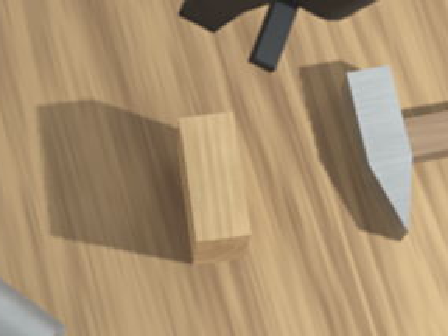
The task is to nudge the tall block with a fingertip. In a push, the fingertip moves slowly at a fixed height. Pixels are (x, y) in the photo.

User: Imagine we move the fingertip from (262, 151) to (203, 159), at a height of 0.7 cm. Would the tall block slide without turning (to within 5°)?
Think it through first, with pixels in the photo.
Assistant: In the photo, it goes mostly left.
The center of mass is at (212, 190). Projected to the push's height, it's at (211, 201).
The push's line passes above the center of mass.
Pushing left, above the center of mass, turns it counterclockwise.
Answer: No.
